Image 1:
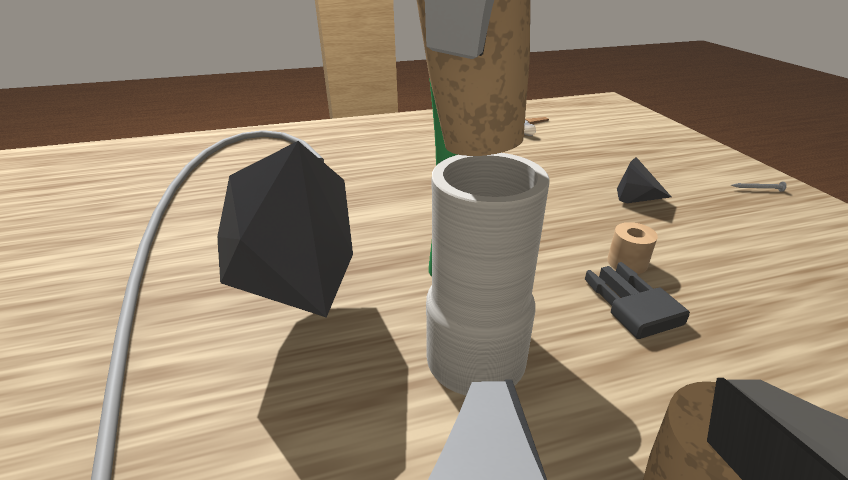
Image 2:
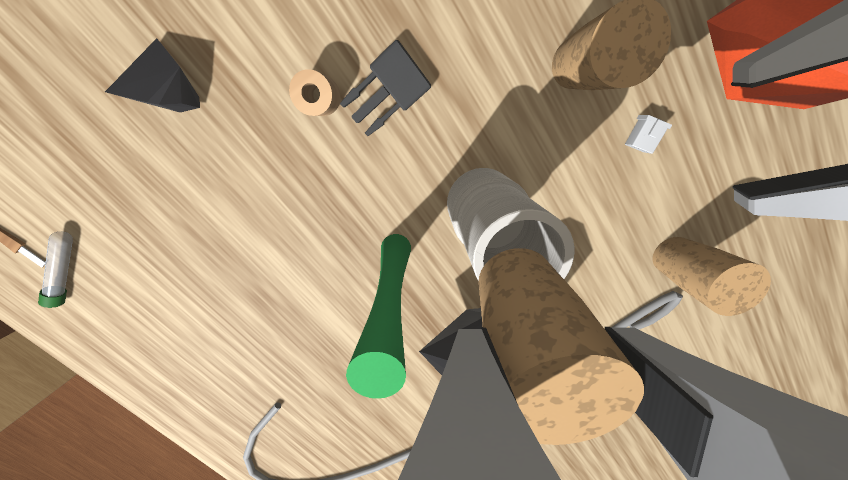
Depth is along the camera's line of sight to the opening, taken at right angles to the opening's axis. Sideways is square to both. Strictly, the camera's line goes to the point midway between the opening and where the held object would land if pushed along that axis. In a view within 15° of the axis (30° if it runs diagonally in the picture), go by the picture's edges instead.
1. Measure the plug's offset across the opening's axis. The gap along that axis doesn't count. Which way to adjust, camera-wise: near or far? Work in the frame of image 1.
Near.
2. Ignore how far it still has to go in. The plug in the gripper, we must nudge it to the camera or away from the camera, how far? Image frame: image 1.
To the camera, 5.9 mm.
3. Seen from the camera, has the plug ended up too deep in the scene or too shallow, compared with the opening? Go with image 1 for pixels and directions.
Too deep
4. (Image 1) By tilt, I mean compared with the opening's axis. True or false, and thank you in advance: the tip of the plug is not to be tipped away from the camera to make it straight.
False
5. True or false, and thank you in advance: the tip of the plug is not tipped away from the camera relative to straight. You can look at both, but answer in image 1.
True
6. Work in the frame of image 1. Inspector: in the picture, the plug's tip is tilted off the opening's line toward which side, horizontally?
Right
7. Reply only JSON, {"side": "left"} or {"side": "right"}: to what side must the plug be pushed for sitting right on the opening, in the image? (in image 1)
{"side": "right"}
